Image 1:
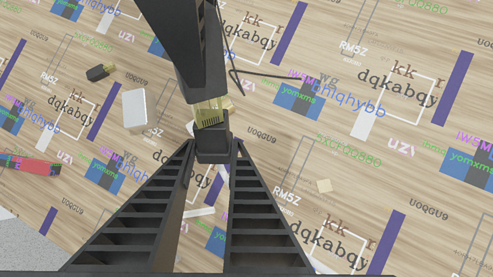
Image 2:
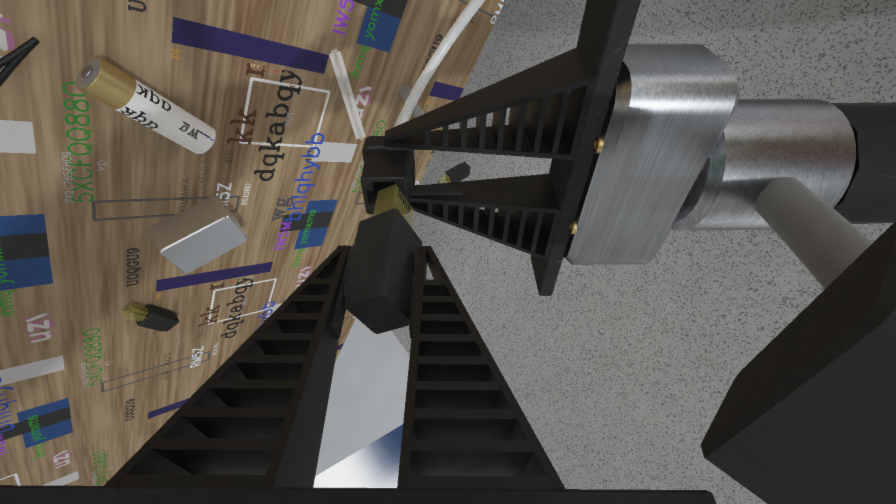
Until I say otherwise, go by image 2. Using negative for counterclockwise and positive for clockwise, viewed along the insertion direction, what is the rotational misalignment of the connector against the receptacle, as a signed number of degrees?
-26°
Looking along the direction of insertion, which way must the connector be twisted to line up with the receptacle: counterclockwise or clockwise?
clockwise
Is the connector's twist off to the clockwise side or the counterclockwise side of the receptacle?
counterclockwise
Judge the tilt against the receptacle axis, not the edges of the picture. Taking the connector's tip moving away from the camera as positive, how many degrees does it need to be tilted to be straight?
2°
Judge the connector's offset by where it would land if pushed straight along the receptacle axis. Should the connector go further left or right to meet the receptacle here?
left
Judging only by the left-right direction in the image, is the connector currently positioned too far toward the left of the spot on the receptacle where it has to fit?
No
